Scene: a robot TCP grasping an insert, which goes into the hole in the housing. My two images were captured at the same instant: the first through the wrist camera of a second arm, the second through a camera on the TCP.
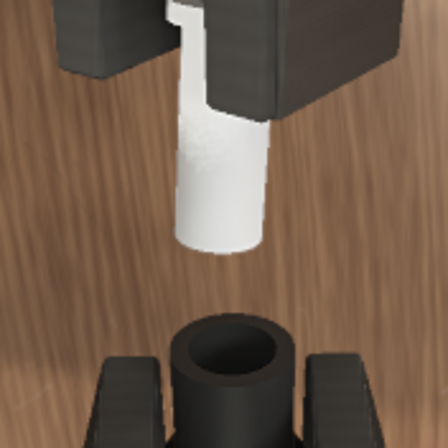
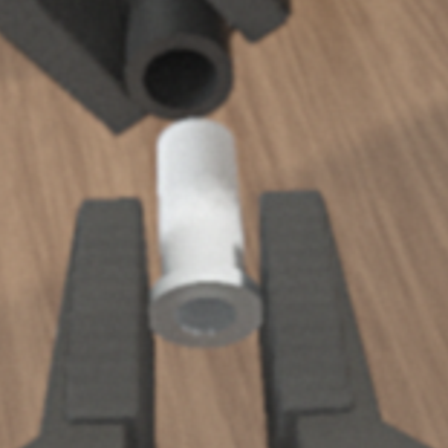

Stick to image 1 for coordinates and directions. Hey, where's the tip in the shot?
(218, 234)
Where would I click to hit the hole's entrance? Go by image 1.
(232, 348)
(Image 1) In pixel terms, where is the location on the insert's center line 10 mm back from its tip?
(223, 142)
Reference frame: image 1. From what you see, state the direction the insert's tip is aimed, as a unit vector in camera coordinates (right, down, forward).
[-0.06, 0.88, 0.47]
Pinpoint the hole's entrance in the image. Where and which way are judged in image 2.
(180, 79)
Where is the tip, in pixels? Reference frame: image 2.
(196, 146)
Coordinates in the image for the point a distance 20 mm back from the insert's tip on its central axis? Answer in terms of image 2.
(204, 281)
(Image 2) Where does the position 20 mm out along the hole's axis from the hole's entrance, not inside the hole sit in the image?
(182, 181)
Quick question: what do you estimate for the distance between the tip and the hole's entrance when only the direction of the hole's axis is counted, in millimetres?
13.5 mm
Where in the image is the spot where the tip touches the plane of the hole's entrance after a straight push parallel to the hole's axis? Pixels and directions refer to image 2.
(194, 80)
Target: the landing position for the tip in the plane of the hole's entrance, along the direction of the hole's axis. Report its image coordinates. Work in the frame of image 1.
(220, 342)
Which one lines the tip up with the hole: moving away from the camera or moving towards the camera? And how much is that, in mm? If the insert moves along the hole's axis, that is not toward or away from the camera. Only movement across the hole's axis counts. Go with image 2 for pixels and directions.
towards, 0.2 mm
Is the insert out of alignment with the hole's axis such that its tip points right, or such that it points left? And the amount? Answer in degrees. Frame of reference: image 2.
left, 1°
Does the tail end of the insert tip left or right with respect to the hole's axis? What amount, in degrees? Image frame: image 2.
right, 1°
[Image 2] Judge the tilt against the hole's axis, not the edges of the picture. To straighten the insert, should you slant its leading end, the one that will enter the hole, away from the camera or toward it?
away
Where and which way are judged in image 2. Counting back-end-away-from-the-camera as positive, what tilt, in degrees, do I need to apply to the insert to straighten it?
-7 degrees
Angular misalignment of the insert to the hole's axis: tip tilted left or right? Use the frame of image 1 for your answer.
left
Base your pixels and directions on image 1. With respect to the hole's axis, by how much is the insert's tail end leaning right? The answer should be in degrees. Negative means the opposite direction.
4
